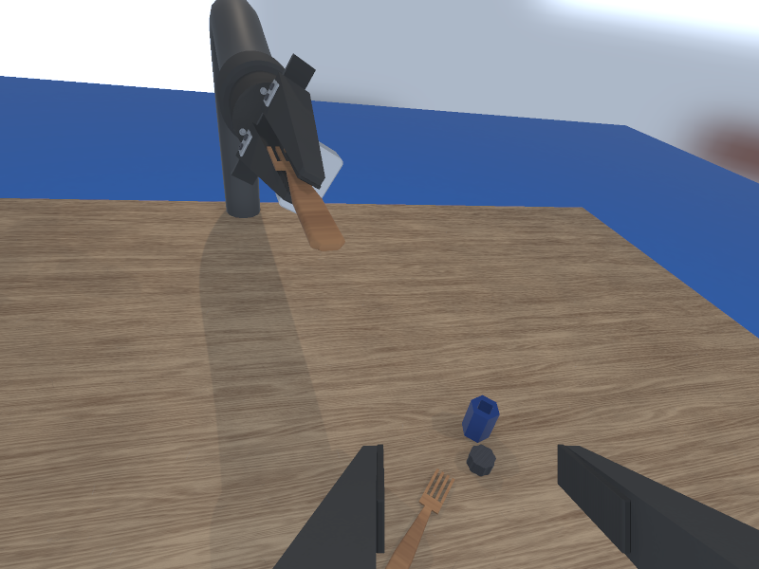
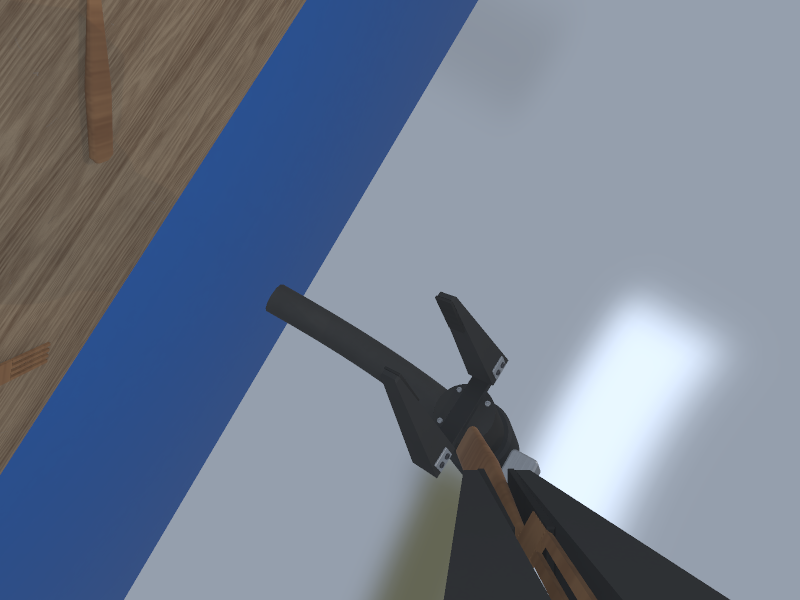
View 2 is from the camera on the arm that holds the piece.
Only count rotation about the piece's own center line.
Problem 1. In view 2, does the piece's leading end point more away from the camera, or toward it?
Away

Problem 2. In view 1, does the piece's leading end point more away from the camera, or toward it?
Toward

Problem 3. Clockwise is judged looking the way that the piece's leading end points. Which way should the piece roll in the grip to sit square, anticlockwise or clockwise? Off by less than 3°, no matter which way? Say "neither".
Anticlockwise
